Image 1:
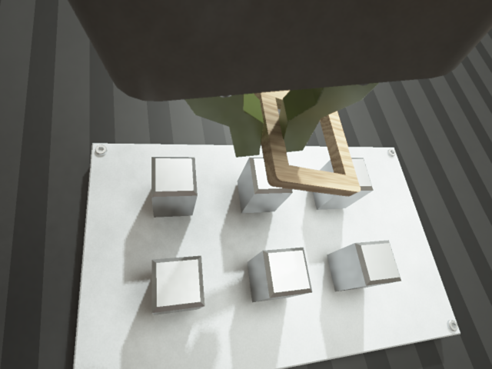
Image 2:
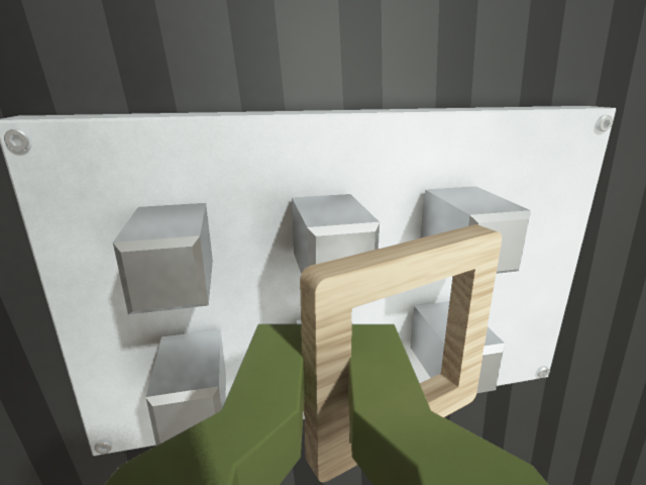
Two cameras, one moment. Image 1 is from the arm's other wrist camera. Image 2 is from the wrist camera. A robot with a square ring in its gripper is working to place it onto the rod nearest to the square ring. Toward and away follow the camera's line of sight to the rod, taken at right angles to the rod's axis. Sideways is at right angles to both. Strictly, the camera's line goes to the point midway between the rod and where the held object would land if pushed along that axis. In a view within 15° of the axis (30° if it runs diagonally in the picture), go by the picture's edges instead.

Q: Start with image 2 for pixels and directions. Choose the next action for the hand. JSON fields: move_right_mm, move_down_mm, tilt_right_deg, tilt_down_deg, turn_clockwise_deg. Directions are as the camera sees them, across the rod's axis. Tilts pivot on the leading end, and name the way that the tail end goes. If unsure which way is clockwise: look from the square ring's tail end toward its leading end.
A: {"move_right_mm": -1.8, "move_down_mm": -2.8, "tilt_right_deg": -18, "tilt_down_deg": 1, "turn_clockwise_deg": 0}
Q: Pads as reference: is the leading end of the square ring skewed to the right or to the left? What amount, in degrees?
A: 31° left
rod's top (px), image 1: (272, 173)
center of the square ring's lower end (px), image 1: (302, 143)
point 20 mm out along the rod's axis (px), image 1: (284, 154)
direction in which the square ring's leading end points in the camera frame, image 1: [-0.52, 0.41, 0.75]
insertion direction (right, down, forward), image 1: [-0.24, 0.41, 0.88]
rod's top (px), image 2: (345, 261)
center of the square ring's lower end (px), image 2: (395, 339)
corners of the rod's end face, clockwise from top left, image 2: (315, 236), (375, 231), (372, 285), (316, 291)
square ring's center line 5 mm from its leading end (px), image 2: (411, 352)
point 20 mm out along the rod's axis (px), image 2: (366, 295)
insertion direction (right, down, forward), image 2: [-0.22, -0.36, 0.91]
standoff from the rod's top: 0.0350 m
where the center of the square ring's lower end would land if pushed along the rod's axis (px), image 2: (351, 269)
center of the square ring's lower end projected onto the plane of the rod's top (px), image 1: (276, 178)
